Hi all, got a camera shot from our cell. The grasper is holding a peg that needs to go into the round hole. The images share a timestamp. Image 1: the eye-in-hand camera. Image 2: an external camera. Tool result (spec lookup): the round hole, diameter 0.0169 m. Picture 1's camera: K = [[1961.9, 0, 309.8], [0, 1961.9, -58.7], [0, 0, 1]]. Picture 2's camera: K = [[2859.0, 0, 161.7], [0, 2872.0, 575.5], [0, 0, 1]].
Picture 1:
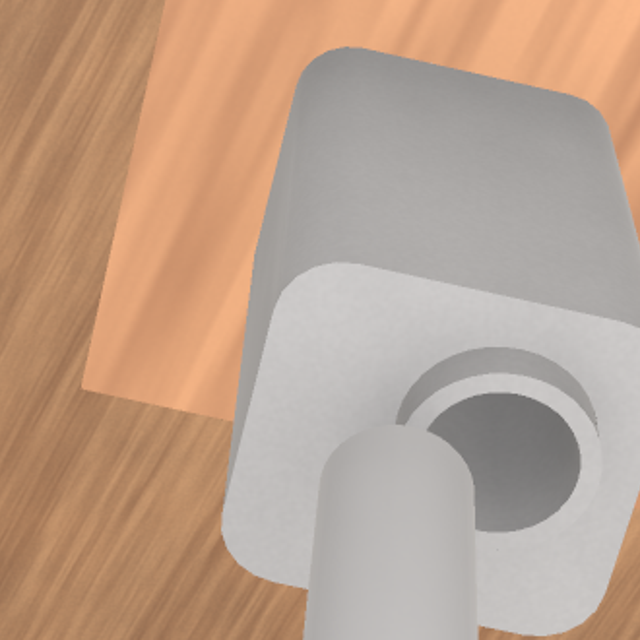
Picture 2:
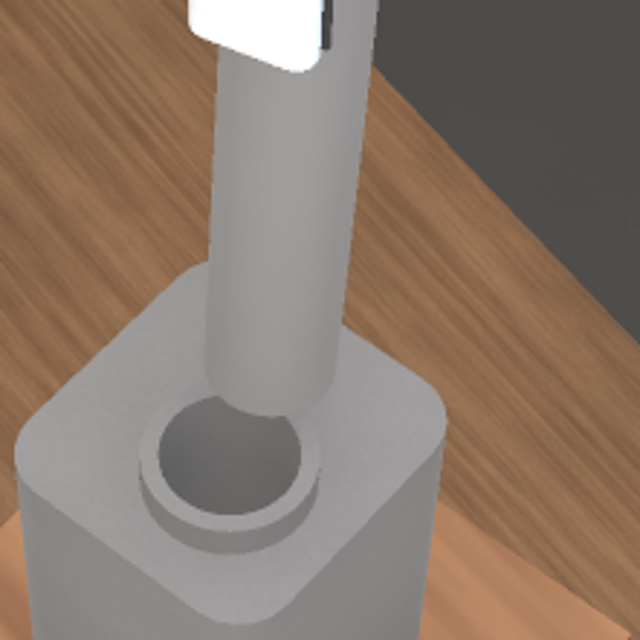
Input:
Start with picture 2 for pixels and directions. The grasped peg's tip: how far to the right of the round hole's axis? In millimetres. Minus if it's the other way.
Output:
4.4
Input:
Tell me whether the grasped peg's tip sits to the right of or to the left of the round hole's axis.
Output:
Right
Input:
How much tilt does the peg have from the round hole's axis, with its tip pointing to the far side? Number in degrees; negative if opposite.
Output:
-1
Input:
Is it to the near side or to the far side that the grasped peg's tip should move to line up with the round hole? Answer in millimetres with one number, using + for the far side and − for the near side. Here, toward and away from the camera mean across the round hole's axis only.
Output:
-9.5
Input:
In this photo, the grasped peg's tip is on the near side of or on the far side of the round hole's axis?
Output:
Far side
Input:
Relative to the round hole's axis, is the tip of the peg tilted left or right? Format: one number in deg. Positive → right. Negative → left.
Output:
-2
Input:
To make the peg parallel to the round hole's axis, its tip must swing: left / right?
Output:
Right
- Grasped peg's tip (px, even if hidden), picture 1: (396, 481)
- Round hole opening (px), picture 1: (498, 463)
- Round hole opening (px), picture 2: (229, 454)
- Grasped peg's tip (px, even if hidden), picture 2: (269, 372)
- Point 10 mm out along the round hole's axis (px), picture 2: (230, 406)
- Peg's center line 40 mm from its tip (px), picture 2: (287, 149)
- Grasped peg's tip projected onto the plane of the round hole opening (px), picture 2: (268, 387)
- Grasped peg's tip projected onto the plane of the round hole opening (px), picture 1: (396, 462)
